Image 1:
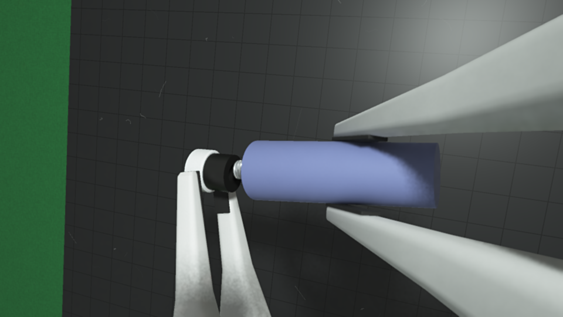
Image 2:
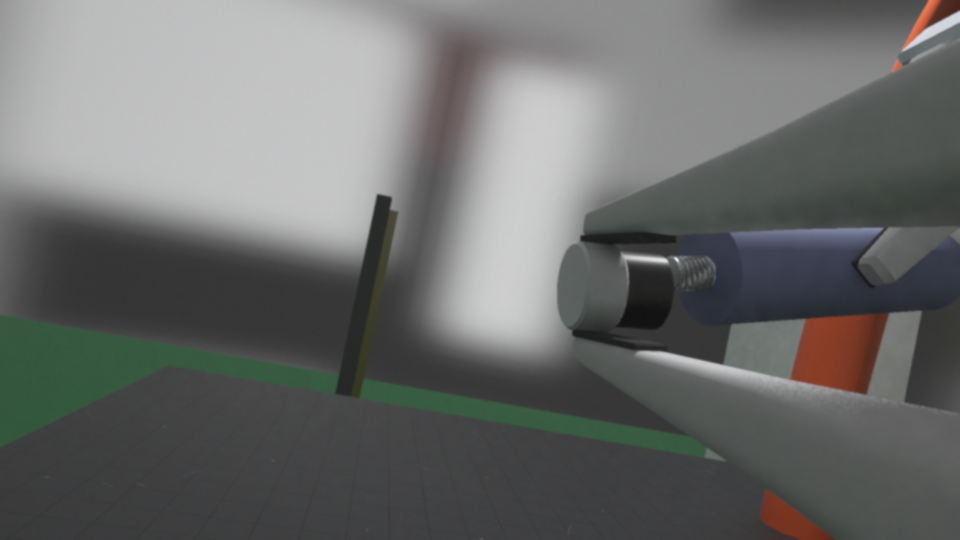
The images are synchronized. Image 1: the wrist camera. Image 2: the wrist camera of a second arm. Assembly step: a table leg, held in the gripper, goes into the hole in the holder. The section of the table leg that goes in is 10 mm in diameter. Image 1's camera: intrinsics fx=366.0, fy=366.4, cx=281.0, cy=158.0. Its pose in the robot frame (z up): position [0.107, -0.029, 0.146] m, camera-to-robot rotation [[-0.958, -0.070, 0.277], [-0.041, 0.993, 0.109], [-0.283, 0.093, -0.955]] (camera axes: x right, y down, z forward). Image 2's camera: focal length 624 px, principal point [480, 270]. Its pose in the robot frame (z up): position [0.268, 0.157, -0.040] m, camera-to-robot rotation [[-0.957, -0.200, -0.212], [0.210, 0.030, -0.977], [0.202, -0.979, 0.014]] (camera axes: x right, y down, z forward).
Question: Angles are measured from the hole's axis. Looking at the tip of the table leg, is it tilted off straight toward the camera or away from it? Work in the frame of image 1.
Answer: Away
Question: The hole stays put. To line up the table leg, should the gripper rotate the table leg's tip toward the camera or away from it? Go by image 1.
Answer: Rotate the tip 6° toward the camera.
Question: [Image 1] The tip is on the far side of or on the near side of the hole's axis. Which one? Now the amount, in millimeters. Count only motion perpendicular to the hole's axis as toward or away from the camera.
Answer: Near side, 5.9 mm
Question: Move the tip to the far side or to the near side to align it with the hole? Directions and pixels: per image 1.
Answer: Far side
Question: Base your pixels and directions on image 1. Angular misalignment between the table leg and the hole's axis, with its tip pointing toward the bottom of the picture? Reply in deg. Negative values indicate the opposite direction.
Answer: 4
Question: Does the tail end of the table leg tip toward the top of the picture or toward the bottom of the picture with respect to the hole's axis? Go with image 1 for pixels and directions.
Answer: Up
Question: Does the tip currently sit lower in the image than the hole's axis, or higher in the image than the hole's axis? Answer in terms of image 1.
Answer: Higher
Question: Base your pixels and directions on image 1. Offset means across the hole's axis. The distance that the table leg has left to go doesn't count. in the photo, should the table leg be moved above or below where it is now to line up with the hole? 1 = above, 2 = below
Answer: 2
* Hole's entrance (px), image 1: [233, 173]
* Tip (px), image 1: [238, 169]
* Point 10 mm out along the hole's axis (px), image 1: [250, 175]
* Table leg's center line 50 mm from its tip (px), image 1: [329, 172]
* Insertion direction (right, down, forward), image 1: [-0.92, -0.08, 0.38]
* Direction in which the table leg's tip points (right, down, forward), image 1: [-0.88, -0.01, 0.48]
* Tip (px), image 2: [670, 273]
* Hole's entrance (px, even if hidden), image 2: [654, 292]
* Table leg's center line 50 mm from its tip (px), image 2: [814, 271]
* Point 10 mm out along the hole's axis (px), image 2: [687, 295]
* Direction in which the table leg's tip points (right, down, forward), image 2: [-0.96, 0.01, -0.29]
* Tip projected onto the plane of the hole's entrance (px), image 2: [650, 271]
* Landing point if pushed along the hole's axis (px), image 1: [228, 168]
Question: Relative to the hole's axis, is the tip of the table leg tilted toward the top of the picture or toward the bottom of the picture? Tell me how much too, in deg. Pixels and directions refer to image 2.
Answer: Down, 6°
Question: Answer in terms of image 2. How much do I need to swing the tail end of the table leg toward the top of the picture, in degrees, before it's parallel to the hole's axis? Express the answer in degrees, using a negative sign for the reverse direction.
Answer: -6
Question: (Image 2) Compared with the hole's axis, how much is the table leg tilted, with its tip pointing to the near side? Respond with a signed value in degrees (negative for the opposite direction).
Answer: 5
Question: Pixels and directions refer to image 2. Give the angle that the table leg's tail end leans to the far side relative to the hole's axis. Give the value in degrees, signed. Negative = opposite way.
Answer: 5
